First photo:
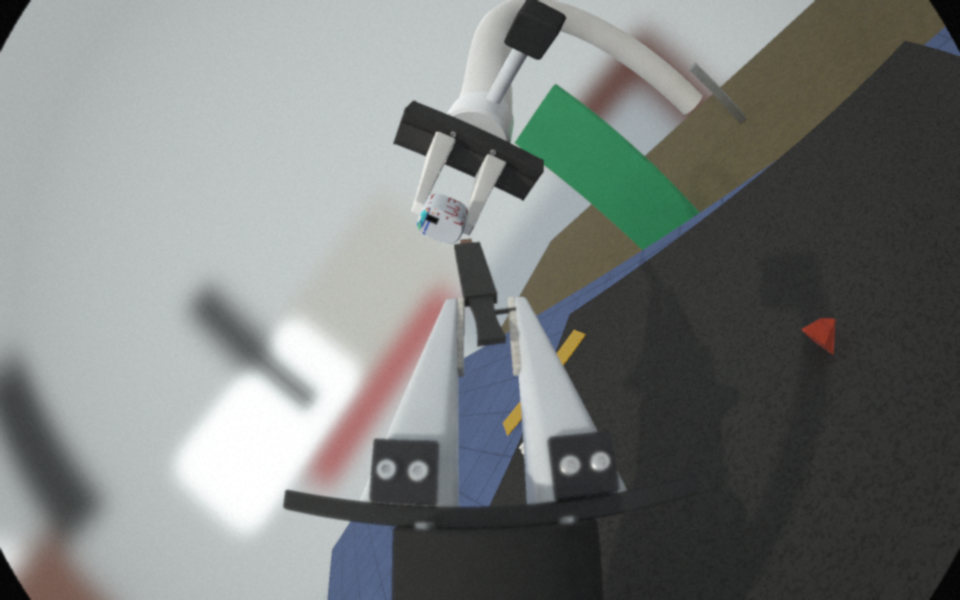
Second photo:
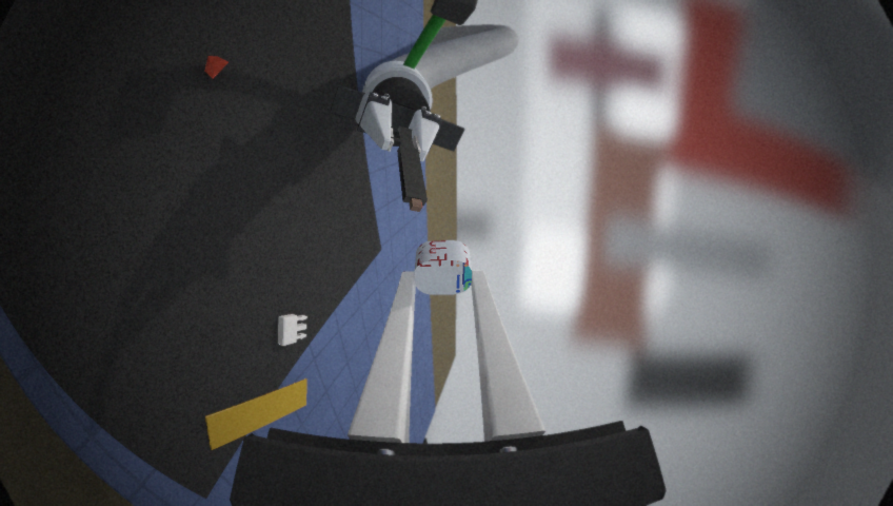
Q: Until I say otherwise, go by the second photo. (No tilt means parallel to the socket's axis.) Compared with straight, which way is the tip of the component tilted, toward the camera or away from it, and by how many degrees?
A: Away from the camera, 20°
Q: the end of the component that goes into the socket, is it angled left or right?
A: right
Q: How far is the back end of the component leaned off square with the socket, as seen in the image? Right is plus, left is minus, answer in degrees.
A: -9°
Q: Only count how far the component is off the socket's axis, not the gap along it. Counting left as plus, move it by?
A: -20 mm
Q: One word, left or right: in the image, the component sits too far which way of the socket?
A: left
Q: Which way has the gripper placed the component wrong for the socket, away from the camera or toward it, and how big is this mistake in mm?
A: Toward the camera, 11 mm.
